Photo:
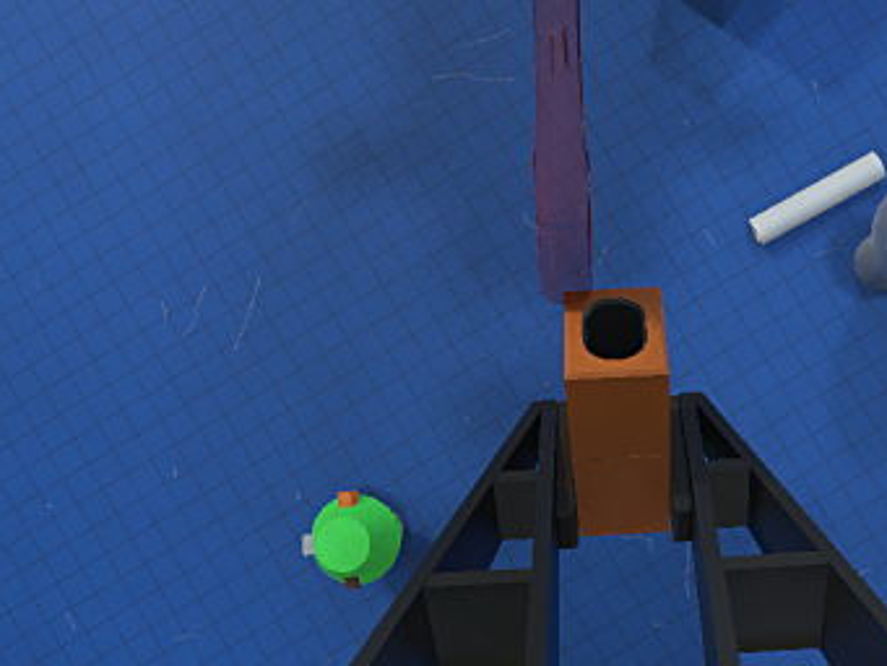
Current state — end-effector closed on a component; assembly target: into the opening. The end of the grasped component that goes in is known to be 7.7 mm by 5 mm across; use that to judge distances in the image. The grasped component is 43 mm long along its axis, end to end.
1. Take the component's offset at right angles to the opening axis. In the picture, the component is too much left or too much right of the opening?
Too much left
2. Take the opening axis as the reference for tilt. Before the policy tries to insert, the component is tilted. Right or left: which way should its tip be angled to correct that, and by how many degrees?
Right, 2.5 degrees
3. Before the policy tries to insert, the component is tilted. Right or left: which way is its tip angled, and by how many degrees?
Left, 2.5 degrees
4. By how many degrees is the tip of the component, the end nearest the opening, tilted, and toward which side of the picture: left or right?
2.5° to the left
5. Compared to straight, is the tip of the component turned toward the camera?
Yes
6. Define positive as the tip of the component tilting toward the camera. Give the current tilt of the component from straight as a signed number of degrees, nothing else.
4.3
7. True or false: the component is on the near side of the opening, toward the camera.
False
